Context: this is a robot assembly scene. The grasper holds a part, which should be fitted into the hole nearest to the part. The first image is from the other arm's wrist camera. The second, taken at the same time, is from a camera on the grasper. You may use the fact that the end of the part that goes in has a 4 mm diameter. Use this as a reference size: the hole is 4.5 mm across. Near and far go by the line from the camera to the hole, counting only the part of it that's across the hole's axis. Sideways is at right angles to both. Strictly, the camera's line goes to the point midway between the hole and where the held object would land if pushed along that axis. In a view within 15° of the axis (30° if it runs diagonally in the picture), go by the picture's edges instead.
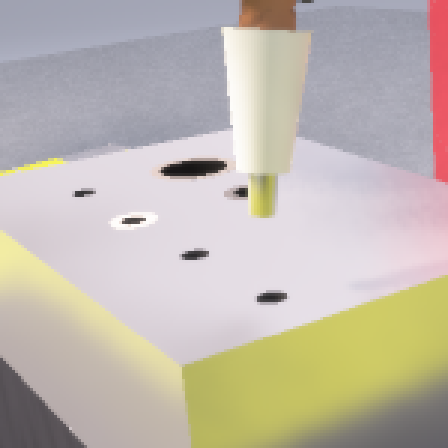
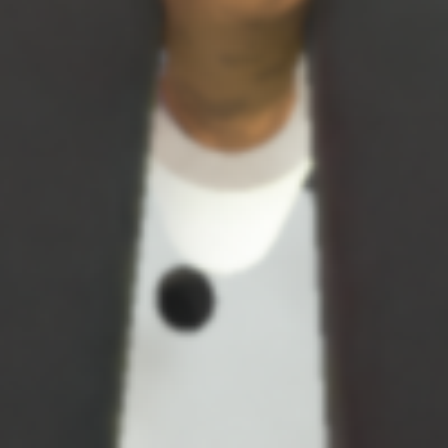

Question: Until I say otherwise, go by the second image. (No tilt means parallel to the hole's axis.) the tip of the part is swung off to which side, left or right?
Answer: right
